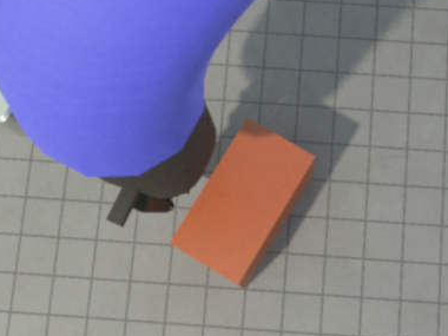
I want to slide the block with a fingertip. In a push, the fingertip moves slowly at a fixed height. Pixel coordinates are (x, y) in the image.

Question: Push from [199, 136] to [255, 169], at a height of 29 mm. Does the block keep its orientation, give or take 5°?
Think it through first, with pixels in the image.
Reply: In the image, it goes mostly right.
The center of mass is at [246, 206].
The push's line passes above the center of mass.
Pushing right, above the center of mass, turns it clockwise.
Answer: No
